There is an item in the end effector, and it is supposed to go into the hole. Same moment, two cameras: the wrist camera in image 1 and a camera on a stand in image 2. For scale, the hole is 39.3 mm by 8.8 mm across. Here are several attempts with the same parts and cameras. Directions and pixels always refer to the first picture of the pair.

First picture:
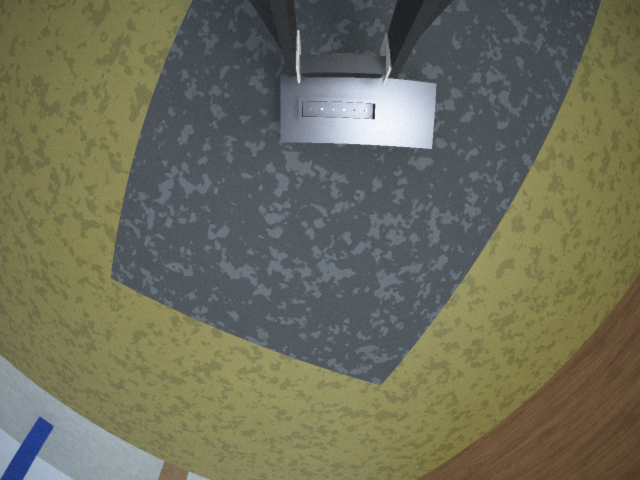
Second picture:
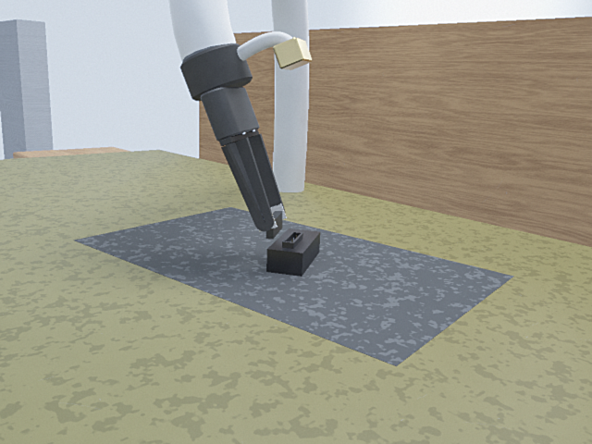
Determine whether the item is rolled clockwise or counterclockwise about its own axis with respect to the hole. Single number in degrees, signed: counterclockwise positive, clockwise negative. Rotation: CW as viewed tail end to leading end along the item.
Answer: 1.2

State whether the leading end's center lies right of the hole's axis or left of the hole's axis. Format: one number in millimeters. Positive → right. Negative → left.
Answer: 1.7

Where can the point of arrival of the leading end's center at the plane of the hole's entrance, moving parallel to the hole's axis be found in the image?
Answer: [342, 70]

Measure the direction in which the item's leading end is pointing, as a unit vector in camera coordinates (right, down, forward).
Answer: [0.07, -0.36, 0.93]

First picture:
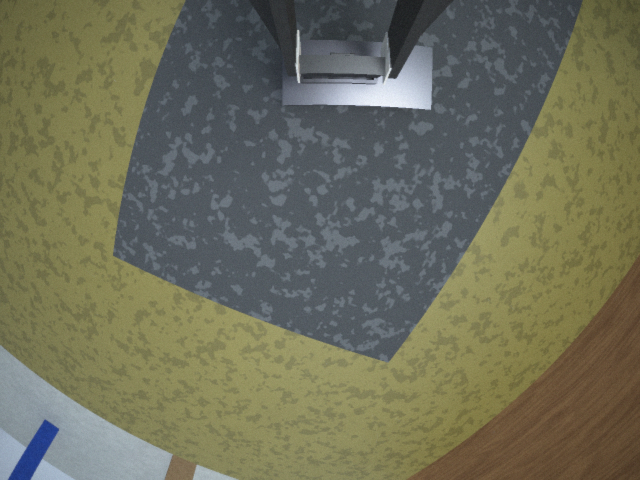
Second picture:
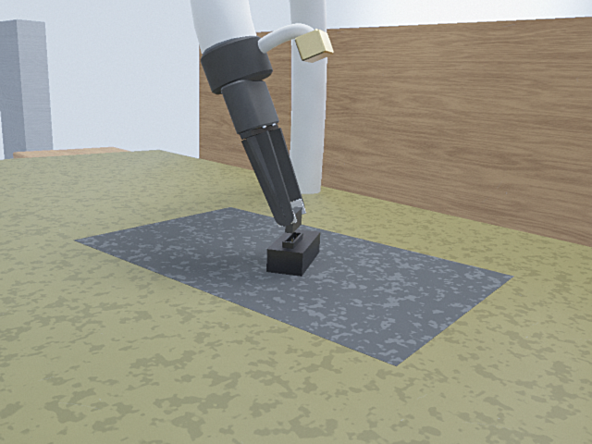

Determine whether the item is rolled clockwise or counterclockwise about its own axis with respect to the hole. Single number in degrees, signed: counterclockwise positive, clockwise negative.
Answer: 0.0

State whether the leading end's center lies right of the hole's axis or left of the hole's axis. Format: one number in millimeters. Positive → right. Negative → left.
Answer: 0.0

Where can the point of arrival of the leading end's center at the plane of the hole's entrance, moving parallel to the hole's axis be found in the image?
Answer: [339, 71]

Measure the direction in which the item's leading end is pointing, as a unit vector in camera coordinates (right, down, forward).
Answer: [0.00, -0.39, 0.92]

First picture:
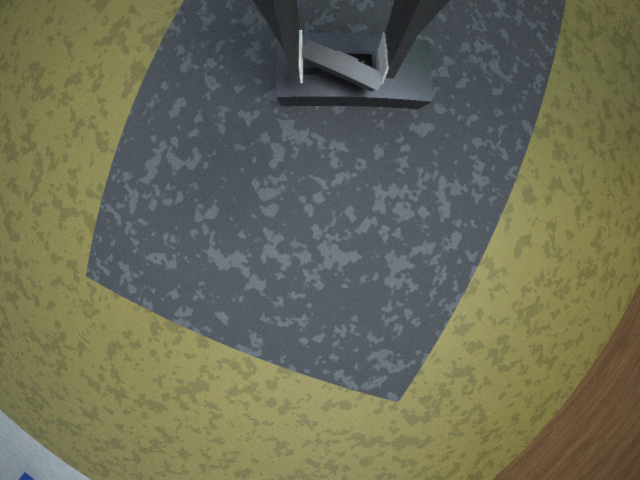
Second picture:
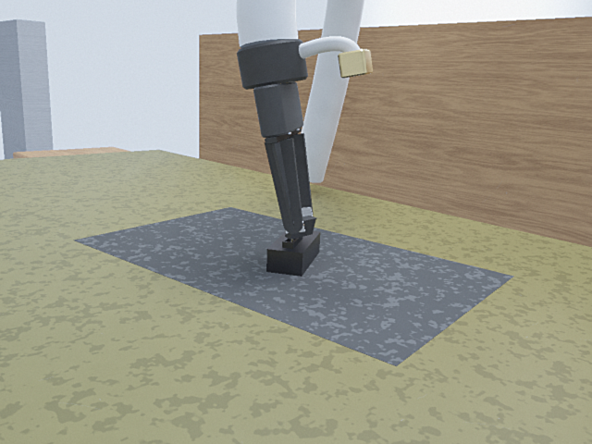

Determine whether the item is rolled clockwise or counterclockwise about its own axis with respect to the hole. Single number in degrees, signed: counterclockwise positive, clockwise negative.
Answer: -24.5

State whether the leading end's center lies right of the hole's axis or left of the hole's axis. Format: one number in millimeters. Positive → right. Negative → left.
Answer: 3.6

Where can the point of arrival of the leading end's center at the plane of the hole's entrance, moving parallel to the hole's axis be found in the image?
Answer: [340, 70]

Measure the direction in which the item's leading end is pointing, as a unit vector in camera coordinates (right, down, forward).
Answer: [0.00, -0.39, 0.92]

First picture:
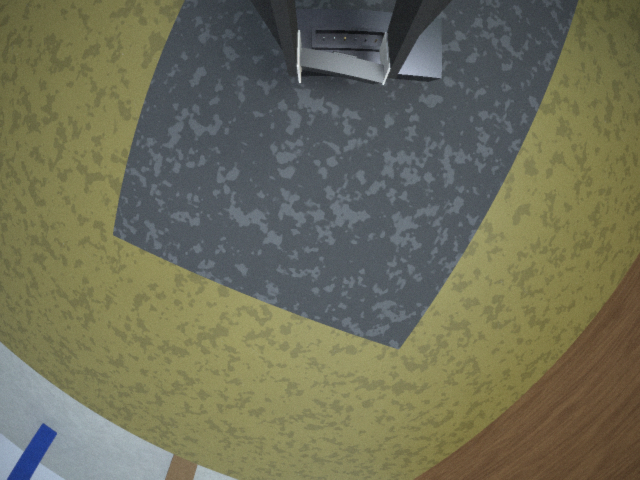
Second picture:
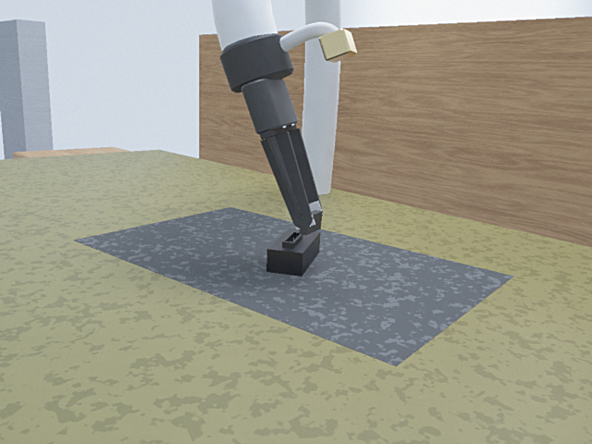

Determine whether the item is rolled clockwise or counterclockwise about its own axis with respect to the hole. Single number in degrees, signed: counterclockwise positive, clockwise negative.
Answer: -10.9

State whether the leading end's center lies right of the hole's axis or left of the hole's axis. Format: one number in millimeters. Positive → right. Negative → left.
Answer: -7.2

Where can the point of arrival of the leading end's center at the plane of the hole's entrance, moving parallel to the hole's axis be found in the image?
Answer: [337, 71]

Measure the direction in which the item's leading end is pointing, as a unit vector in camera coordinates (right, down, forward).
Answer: [-0.04, -0.40, 0.91]
